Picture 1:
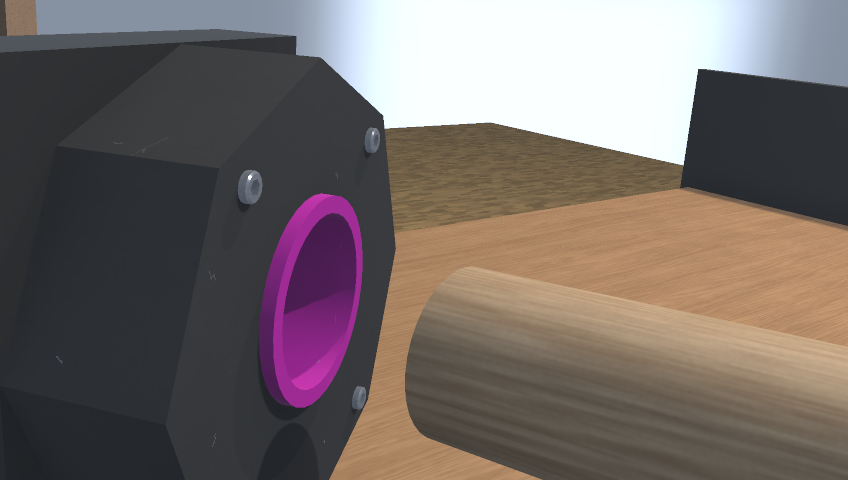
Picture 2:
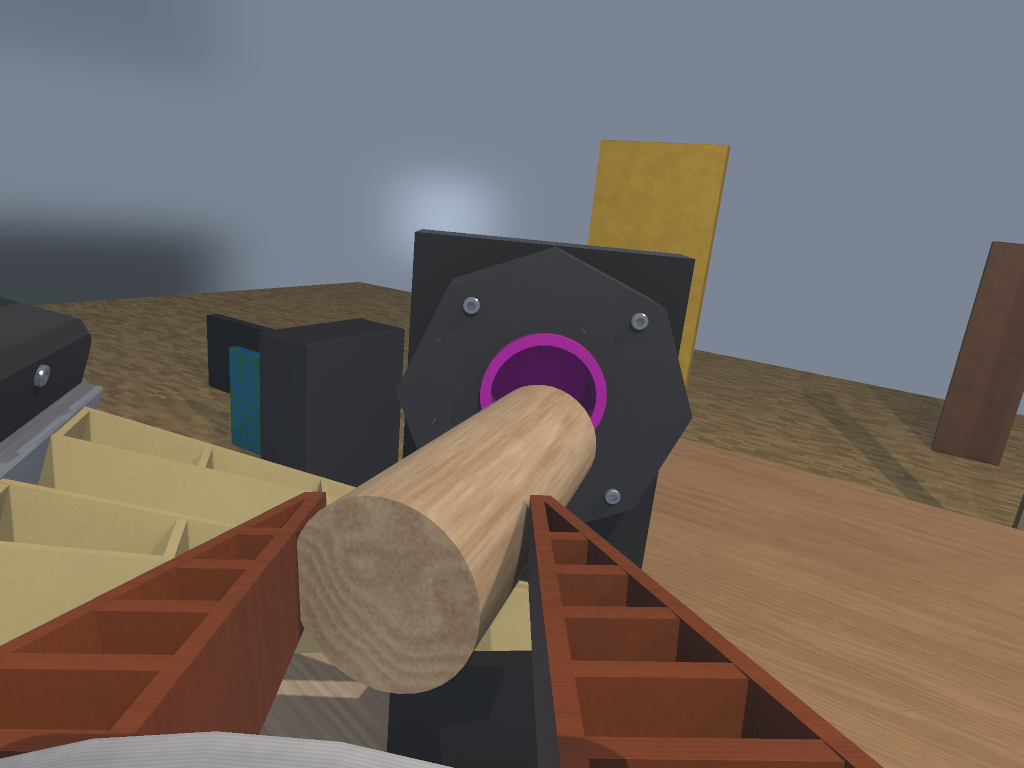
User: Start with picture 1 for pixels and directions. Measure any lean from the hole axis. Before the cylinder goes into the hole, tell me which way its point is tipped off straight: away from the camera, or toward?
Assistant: Away
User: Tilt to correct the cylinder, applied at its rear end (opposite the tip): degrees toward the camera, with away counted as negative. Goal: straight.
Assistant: -18°
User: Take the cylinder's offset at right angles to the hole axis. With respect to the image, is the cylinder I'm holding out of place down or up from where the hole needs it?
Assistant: down
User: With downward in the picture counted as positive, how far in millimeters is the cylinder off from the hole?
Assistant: +4.4 mm
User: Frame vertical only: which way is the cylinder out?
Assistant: Toward the bottom
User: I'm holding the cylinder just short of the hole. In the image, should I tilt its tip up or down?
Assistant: Down
